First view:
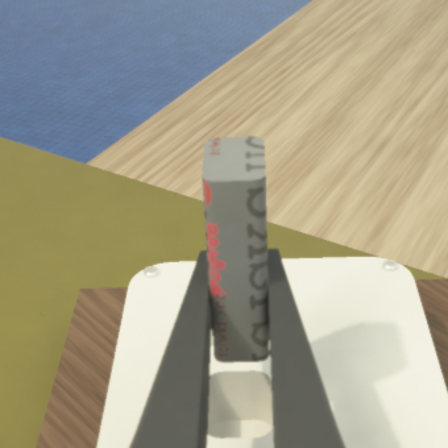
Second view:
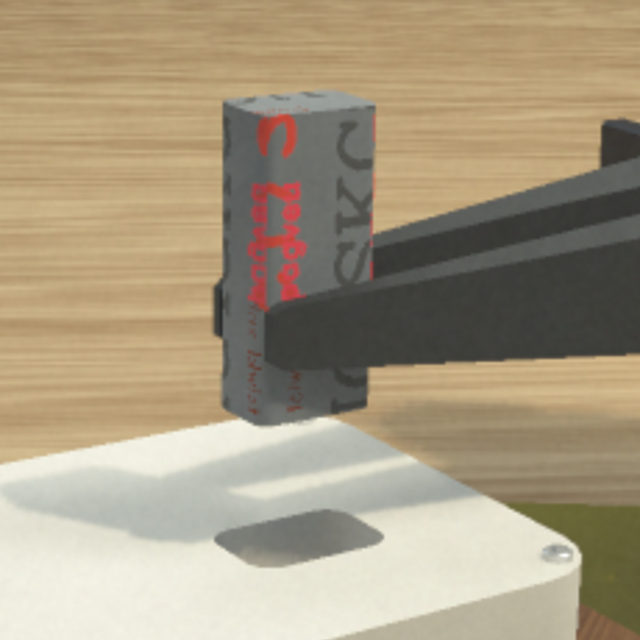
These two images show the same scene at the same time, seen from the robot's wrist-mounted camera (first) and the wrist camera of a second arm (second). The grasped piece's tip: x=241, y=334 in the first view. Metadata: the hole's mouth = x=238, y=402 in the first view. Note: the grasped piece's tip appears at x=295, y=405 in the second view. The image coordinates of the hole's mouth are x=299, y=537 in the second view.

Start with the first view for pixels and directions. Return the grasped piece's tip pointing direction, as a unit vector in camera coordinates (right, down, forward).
[0.04, 0.85, 0.53]

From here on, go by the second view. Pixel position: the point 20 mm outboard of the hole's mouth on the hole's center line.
x=302, y=398

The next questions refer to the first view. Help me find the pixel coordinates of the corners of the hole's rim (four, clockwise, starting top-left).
x=205, y=371, x=270, y=370, x=273, y=437, x=202, y=438

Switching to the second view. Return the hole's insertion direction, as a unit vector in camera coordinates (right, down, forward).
[-0.04, 0.94, 0.34]

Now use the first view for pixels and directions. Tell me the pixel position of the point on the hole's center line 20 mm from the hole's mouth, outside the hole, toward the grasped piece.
x=234, y=329

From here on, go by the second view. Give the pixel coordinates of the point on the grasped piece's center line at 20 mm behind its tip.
x=297, y=260

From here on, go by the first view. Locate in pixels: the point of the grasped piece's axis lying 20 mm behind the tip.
x=238, y=253

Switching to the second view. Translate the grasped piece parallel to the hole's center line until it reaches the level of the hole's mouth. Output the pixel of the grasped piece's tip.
x=293, y=534

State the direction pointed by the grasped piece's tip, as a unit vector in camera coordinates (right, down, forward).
[-0.04, 0.94, 0.34]

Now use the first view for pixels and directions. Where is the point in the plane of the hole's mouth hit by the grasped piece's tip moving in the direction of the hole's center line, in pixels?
x=244, y=402

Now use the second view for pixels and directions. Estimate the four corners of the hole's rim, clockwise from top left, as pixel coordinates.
x=203, y=535, x=335, y=505, x=395, y=540, x=260, y=572
